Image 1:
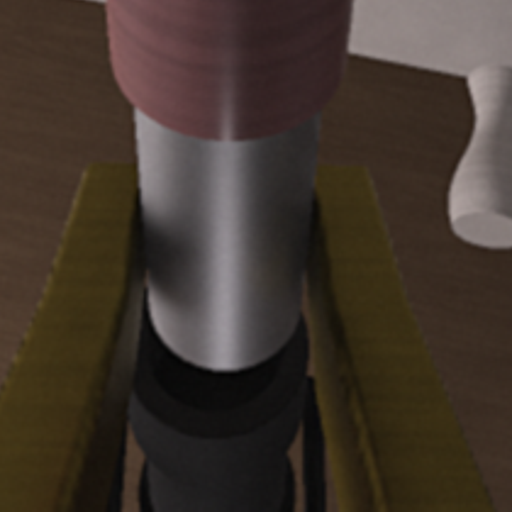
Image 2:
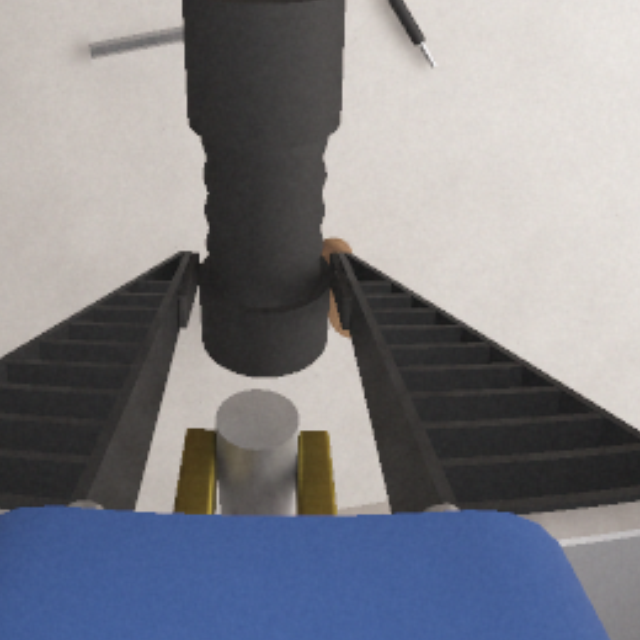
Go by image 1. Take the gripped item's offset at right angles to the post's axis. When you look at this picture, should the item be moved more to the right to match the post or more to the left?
right
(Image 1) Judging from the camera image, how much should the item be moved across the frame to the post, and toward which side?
1.7 mm toward the right
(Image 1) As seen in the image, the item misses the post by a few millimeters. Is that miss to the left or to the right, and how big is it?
To the left, 1.7 mm
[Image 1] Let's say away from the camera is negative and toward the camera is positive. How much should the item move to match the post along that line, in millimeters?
+6.3 mm
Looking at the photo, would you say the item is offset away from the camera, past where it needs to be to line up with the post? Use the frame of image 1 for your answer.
Yes
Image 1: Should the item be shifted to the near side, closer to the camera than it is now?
Yes
